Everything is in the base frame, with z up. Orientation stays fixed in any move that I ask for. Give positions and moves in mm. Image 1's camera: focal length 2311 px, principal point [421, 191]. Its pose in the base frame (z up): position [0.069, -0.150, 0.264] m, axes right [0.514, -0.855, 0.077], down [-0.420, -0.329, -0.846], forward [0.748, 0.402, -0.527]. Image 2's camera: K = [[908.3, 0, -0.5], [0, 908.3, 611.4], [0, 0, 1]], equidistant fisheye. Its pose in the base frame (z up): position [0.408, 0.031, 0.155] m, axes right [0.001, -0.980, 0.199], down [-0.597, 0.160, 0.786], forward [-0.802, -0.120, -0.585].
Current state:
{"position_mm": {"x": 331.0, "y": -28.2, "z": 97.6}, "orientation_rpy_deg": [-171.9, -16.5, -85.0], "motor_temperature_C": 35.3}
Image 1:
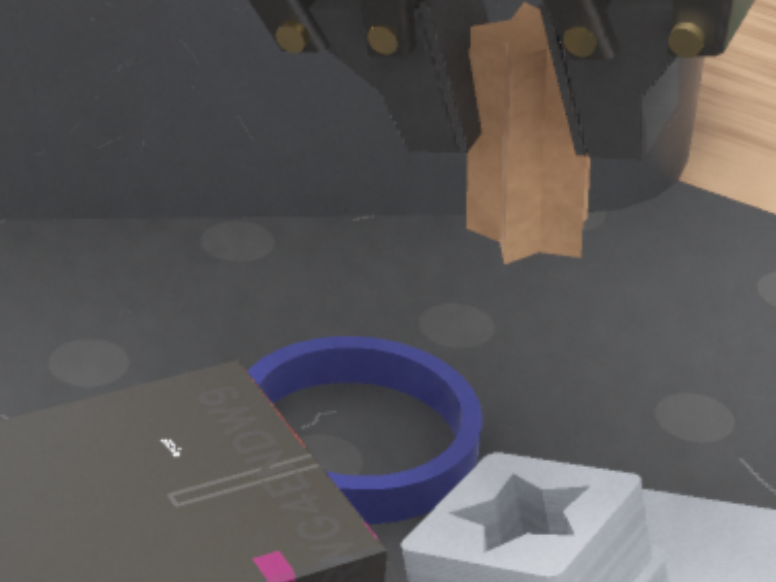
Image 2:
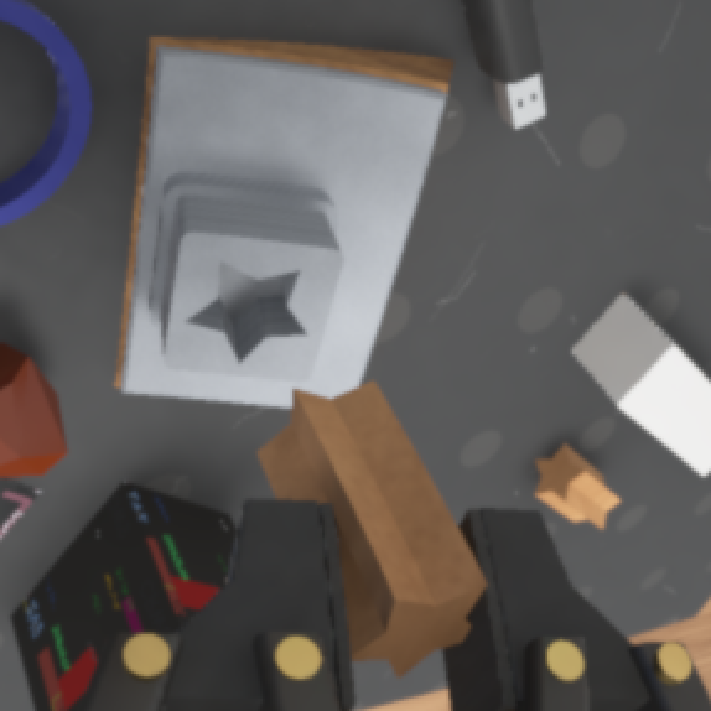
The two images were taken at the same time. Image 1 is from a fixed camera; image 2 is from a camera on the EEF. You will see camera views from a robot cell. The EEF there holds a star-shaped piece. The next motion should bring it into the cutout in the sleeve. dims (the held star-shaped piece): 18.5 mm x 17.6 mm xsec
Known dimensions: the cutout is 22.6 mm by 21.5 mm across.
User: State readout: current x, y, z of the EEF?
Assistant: {"x": 331.0, "y": -28.2, "z": 97.6}
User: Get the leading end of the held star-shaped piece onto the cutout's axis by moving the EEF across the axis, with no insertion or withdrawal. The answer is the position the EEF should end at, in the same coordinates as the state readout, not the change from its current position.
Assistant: {"x": 320.3, "y": -25.2, "z": 96.7}
